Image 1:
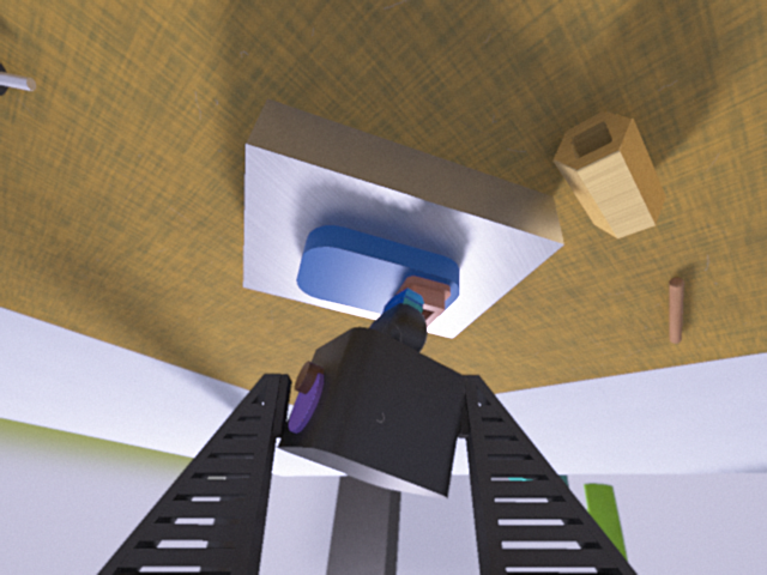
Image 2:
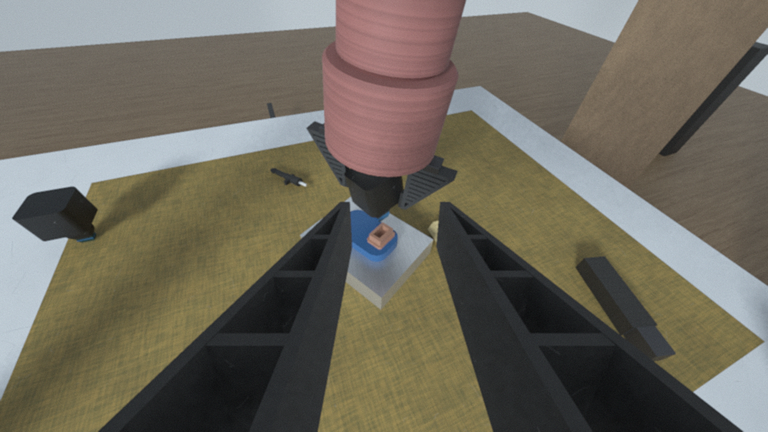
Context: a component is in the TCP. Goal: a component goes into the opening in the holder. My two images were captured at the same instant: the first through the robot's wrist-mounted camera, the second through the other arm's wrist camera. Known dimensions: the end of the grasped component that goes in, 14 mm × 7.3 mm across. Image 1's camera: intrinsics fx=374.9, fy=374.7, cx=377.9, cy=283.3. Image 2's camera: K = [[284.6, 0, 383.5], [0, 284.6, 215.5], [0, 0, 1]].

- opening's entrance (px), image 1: (417, 317)
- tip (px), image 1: (405, 297)
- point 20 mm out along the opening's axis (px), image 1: (415, 368)
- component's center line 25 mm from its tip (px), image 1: (386, 365)
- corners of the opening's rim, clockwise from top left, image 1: (415, 306), (435, 311), (419, 327), (401, 323)
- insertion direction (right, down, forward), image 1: [0.10, -0.83, 0.55]
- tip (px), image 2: (382, 217)
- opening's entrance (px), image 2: (381, 231)
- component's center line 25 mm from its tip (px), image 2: (378, 198)
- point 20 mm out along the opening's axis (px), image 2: (381, 217)
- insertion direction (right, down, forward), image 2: [-0.03, 0.68, 0.73]
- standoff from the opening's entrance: 1 mm
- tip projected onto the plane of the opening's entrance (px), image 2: (382, 218)
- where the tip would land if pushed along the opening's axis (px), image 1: (405, 294)
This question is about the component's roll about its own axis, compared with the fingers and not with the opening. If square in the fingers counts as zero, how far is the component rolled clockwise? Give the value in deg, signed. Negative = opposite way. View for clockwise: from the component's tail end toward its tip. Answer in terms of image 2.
28.9
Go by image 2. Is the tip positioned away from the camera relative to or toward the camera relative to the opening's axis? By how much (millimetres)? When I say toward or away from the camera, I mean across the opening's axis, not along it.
17 mm away
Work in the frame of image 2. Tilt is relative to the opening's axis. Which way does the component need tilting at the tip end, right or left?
Left
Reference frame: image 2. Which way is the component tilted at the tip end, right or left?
Right
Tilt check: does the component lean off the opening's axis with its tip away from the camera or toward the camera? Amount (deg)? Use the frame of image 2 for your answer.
2.3° toward
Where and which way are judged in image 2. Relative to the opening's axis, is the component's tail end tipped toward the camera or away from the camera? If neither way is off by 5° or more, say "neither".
neither
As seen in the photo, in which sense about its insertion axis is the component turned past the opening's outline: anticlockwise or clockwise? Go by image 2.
clockwise
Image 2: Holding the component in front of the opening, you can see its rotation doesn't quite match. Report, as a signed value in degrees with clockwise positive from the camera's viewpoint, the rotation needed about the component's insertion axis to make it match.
-12.5 degrees
